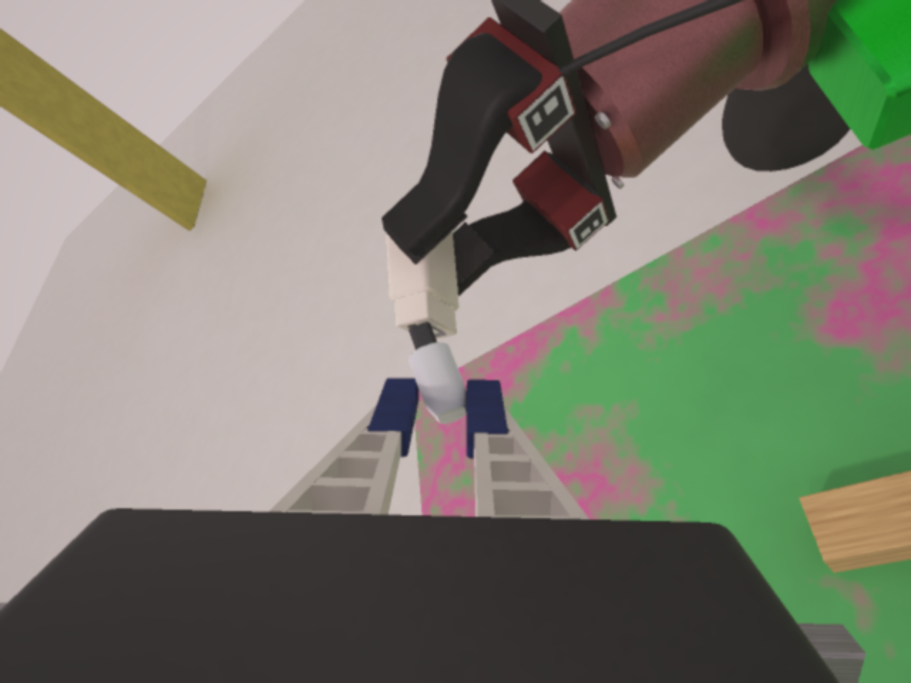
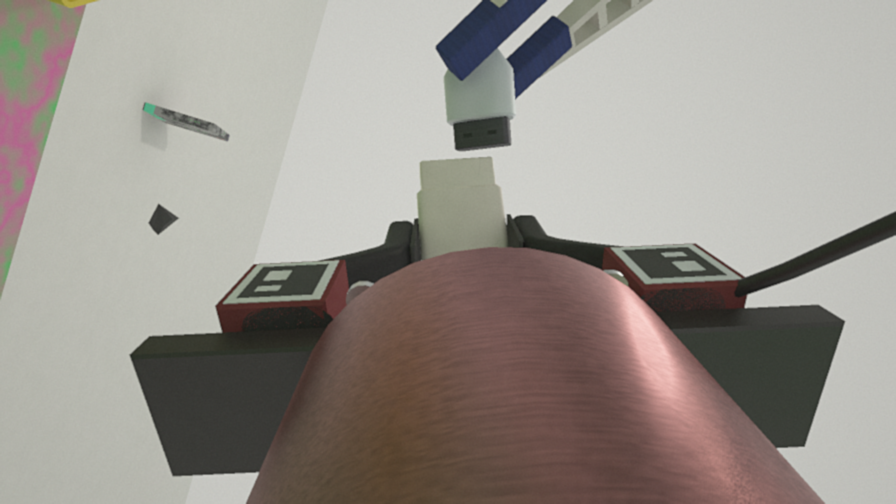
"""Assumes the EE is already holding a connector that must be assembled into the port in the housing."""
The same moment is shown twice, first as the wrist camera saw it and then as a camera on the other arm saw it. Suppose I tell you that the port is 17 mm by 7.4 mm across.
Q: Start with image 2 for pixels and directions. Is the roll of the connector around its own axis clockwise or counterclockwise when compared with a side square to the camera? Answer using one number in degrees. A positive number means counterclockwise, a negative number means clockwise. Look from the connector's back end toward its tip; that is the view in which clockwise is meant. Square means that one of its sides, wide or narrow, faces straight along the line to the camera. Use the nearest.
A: -12
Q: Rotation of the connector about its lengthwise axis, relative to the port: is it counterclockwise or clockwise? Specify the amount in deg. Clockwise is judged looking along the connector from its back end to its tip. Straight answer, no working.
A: clockwise, 21°
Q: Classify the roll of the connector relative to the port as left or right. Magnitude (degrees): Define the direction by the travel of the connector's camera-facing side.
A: left, 21°
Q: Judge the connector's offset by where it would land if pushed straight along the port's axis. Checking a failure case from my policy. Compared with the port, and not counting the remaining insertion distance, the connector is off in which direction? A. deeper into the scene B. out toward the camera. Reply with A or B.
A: B
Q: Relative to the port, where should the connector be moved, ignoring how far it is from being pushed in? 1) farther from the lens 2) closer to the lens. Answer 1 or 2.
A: 1
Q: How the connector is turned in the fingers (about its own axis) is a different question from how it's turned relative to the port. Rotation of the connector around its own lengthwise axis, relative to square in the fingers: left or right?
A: right
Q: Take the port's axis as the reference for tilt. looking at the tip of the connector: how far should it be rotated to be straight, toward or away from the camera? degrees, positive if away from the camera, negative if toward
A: -16°
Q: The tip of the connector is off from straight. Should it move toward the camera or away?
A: toward
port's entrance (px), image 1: (427,330)
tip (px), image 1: (422,334)
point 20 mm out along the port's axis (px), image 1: (432,390)
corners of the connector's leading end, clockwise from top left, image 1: (407,328), (429,320), (435,341), (415,348)
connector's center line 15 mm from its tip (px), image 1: (438,377)
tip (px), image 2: (483,147)
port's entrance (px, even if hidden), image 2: (454,165)
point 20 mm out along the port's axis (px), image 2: (448,105)
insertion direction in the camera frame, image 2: [0.09, 0.98, -0.20]
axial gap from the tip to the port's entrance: 4.2 mm
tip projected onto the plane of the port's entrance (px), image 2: (484,161)
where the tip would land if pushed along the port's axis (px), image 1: (421,321)
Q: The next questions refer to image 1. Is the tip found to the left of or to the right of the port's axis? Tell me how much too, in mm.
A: left, 1.8 mm
